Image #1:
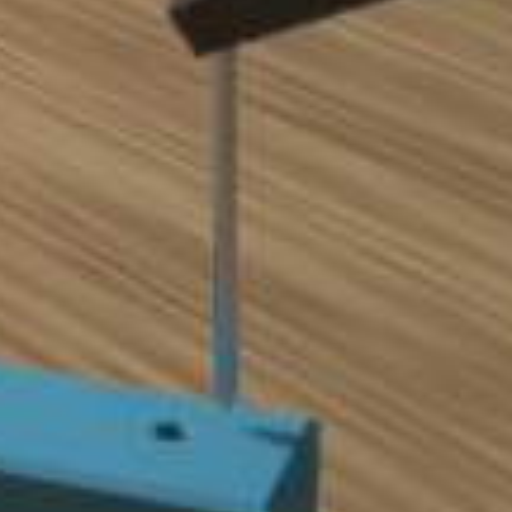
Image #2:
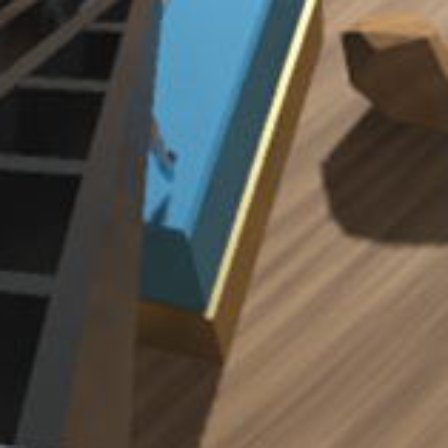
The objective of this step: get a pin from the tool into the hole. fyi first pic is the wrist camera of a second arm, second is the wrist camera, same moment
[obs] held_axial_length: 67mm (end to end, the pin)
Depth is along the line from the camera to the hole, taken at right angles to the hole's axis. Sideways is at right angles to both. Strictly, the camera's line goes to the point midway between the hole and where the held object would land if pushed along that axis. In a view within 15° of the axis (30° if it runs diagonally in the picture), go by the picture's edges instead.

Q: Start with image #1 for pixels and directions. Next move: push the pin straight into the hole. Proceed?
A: No. Tilt the pin's tail end 5° away from the camera, pivoting on its tip. Shift the pin 5 mm left and 1 mm toward the camera. Then push it straight in.
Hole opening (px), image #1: (171, 431)
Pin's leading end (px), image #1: (226, 414)
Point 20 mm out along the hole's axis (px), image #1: (175, 223)
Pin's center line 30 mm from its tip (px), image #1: (223, 109)
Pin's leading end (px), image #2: (171, 182)
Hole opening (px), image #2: (165, 159)
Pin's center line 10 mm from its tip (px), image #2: (156, 143)
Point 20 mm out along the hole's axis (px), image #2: (145, 79)
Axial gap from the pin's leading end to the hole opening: 1 mm
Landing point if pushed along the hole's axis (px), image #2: (172, 186)
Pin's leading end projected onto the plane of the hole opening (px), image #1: (226, 425)
